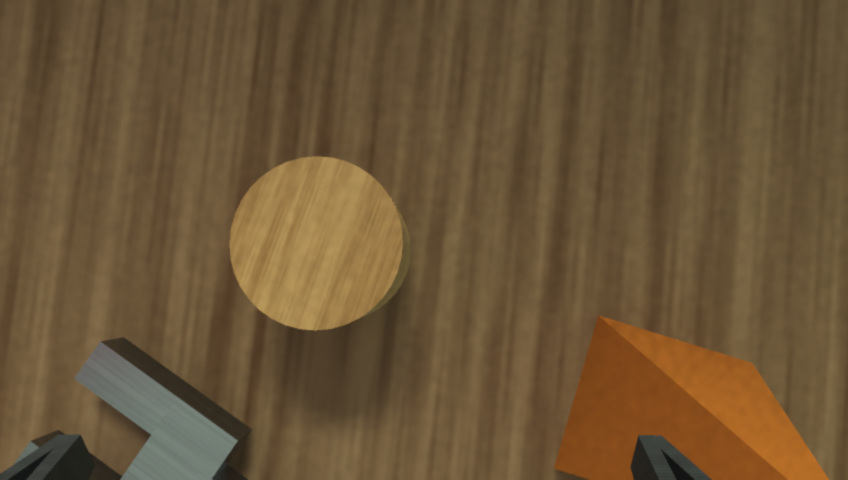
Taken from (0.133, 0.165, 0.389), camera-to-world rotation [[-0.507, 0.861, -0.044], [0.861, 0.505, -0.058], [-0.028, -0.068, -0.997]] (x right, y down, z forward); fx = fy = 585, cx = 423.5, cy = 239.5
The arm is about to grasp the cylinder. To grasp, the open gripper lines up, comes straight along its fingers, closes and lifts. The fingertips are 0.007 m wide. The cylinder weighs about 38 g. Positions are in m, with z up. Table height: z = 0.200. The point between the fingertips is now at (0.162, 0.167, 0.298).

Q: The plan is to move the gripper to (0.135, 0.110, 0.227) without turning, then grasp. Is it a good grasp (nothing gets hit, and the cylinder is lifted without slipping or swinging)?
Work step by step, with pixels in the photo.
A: Open fingertips: (123, 187) and (417, 184)
Their height above the table: 0.027 m
Way in: clear.
The fingers overlap it by 0.020 m from their tips.
Width at the pads: 0.044 m
Once gripped, the pads press on it head-on.
Weight: about 38 g
Center of mass: (330, 246)
The pads can hold that.
Answer: Yes

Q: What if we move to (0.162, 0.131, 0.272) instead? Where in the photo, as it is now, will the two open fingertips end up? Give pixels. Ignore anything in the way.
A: (18, 320) and (431, 318)

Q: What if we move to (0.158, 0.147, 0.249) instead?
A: (149, 333) and (498, 332)

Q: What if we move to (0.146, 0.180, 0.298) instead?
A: (211, 401) and (761, 401)

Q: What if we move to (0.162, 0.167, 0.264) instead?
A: (183, 403) and (580, 403)

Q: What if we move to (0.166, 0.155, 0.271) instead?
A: (105, 397) and (522, 397)
